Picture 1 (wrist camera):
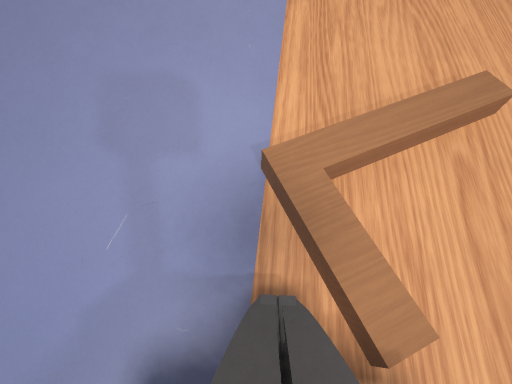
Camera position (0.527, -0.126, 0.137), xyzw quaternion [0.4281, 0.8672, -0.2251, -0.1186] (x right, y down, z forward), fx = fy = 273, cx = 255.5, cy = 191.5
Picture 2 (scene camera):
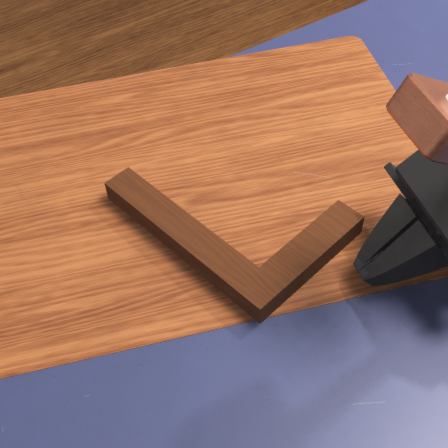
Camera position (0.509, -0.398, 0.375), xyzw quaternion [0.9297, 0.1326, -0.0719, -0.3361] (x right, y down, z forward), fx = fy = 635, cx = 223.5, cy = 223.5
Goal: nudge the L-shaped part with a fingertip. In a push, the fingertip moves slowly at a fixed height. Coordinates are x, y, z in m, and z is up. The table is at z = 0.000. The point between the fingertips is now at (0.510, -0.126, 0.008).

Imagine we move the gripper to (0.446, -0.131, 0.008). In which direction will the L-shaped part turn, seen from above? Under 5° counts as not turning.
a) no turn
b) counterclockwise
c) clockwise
a

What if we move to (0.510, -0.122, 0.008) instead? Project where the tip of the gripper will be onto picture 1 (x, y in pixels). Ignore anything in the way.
(284, 316)

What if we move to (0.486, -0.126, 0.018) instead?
(309, 260)
